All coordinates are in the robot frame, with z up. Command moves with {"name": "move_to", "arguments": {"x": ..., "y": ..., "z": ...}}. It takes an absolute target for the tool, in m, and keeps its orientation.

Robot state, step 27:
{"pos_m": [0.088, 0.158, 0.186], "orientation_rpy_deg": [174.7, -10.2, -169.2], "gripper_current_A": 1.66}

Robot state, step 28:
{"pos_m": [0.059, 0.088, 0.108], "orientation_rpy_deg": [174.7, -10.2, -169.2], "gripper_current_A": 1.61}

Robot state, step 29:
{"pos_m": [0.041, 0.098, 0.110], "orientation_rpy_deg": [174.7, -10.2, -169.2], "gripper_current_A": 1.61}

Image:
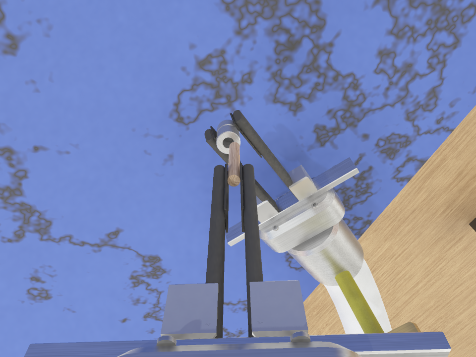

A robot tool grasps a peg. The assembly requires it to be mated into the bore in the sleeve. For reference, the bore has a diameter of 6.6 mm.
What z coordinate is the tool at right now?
0.110 m
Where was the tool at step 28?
[0.059, 0.088, 0.108]
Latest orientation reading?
[174.7, -10.2, -169.2]
